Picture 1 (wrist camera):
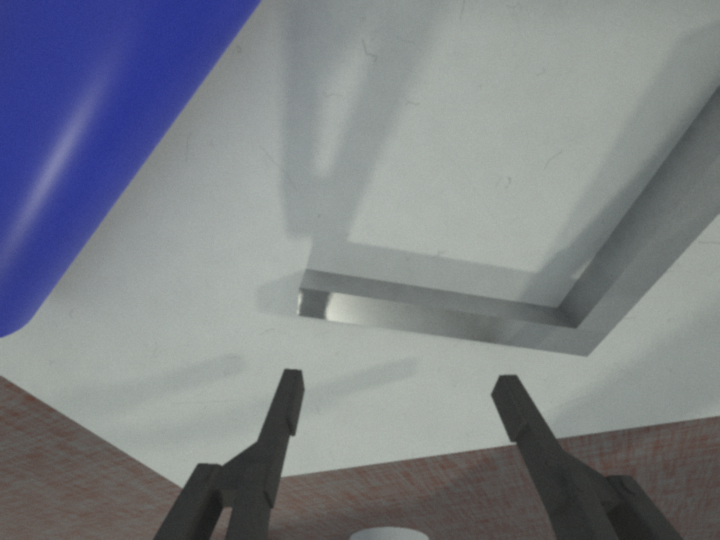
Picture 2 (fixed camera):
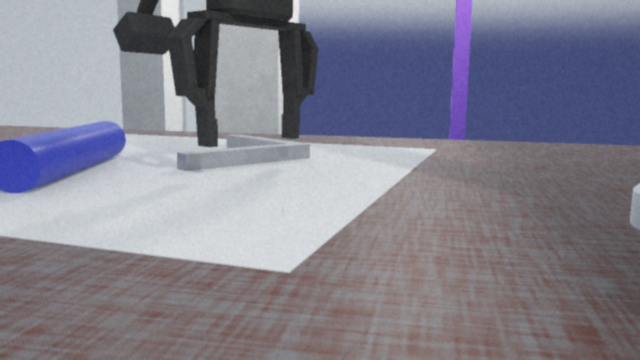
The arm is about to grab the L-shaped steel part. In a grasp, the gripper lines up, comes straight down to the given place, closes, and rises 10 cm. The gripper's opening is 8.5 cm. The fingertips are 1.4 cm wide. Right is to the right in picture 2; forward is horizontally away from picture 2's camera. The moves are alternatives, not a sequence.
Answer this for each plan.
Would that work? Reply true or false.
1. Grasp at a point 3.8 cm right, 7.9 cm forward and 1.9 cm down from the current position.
false
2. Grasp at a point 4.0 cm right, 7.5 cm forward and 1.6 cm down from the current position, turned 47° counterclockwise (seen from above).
false
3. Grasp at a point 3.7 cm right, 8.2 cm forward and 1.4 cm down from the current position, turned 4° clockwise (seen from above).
false
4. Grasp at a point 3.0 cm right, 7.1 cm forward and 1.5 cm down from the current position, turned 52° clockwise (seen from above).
true
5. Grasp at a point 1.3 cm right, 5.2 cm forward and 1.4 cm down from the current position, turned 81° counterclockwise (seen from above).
true
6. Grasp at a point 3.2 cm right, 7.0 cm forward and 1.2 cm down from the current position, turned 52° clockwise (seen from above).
true
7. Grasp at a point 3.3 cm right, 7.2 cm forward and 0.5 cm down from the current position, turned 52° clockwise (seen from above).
false
